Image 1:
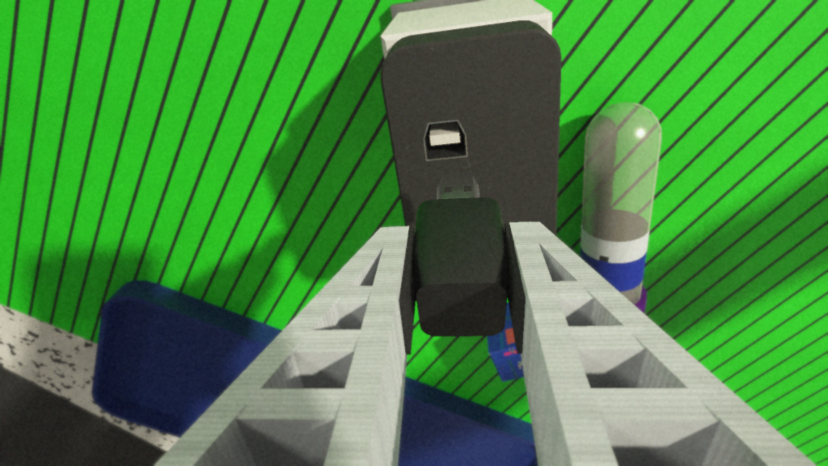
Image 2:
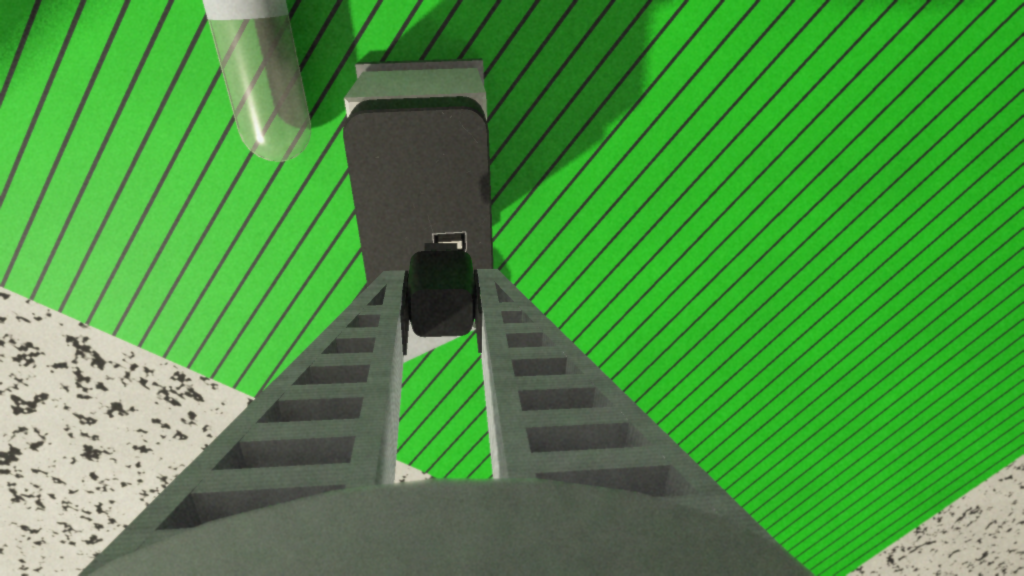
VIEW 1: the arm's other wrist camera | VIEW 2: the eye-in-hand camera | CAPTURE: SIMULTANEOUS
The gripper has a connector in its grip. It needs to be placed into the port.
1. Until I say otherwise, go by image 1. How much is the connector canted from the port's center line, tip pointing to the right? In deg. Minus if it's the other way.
0

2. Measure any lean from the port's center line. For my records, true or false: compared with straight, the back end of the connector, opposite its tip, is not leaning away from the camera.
False

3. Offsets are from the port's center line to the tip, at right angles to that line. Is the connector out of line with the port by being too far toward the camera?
No

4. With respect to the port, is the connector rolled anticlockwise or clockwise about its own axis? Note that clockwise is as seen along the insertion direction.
Clockwise

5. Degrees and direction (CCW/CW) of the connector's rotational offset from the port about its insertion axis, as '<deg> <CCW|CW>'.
3 CW
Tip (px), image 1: (457, 189)
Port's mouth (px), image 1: (444, 140)
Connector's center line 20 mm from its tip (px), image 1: (459, 256)
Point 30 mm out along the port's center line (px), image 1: (443, 206)
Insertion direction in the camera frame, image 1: [0.06, -0.53, 0.85]
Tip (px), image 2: (441, 256)
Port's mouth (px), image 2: (450, 246)
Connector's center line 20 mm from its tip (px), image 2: (441, 289)
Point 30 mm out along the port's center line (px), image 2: (452, 301)
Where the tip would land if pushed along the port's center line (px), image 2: (441, 231)
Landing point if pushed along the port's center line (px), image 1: (456, 159)
